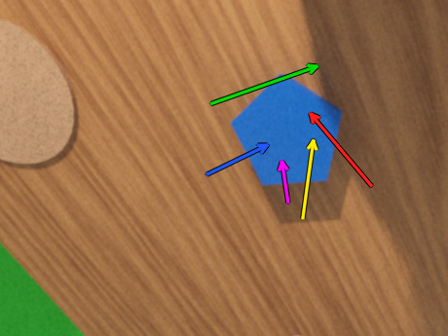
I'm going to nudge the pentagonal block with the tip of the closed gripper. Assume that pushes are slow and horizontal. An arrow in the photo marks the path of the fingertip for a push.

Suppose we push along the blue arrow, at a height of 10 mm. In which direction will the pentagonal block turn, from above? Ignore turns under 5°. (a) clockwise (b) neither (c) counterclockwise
b
